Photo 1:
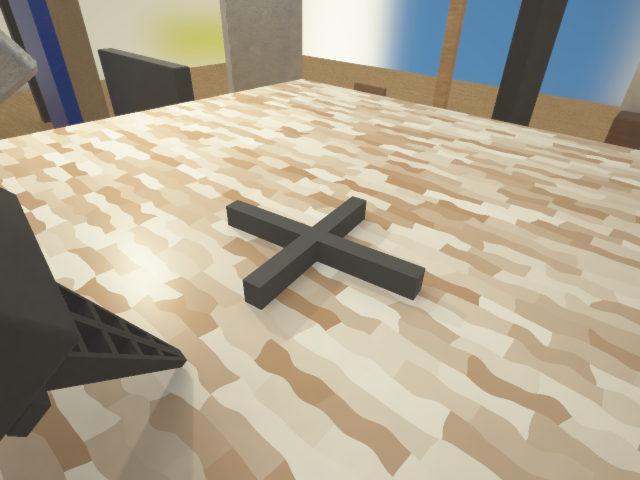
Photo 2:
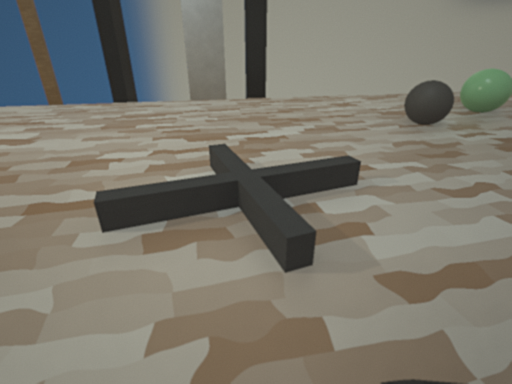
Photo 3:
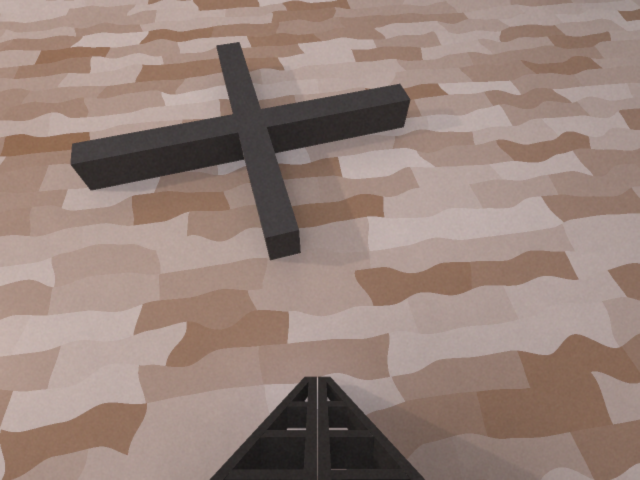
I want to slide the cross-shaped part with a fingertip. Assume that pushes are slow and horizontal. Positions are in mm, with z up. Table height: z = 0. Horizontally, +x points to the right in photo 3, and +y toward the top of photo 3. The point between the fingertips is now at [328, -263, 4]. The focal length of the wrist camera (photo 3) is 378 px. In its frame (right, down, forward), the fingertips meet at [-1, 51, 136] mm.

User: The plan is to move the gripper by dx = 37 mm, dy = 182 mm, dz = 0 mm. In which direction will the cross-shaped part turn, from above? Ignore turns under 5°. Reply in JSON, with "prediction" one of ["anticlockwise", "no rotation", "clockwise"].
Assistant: {"prediction": "anticlockwise"}
